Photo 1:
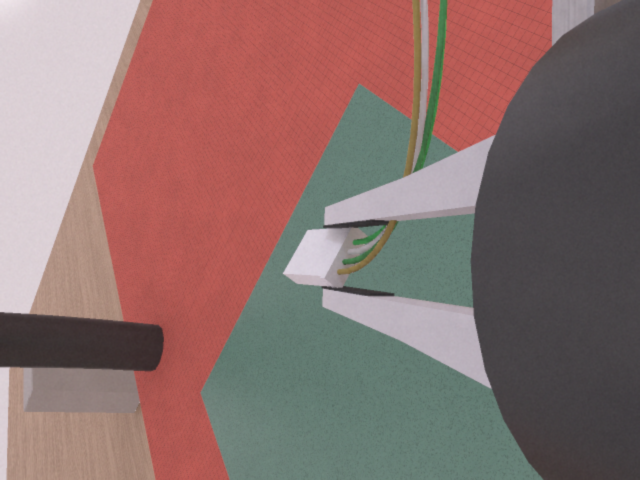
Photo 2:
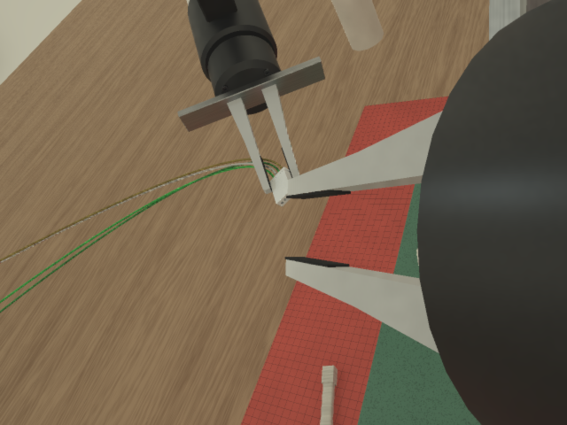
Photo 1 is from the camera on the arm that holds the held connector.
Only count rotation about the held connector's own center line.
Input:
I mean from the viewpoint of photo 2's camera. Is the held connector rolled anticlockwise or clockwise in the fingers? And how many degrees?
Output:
anticlockwise, 32°
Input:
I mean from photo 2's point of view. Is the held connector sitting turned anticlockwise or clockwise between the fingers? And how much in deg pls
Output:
anticlockwise, 32°
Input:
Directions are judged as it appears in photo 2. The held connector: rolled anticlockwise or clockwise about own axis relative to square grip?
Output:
anticlockwise
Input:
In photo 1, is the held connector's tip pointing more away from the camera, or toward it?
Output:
away
